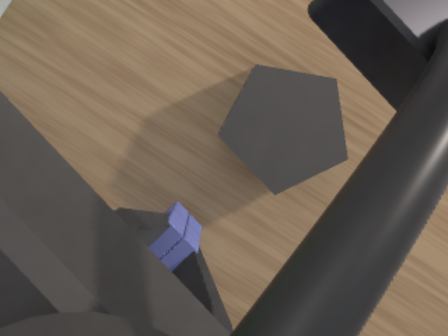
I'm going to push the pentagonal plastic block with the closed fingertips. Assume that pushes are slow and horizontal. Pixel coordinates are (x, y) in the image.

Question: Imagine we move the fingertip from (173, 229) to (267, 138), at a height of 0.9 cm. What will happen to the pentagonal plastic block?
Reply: It slides along with almost no turn.
